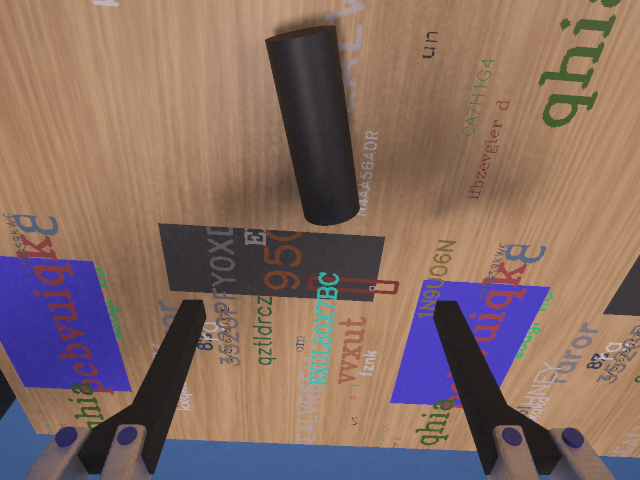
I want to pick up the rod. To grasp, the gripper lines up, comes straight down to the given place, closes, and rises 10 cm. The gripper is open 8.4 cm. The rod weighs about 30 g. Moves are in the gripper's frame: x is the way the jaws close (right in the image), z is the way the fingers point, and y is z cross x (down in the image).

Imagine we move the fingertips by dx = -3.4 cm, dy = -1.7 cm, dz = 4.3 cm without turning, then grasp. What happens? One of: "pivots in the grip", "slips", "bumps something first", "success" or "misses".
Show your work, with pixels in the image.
Open fingertips: [143, 209] and [338, 209]
Their height above the table: 1.4 cm
Way in: a finger hits the rod at [339, 223].
Answer: bumps something first

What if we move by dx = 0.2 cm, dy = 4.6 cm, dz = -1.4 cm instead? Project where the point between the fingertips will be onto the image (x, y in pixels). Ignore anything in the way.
[325, 419]

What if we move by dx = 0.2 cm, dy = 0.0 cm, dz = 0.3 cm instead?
[324, 303]
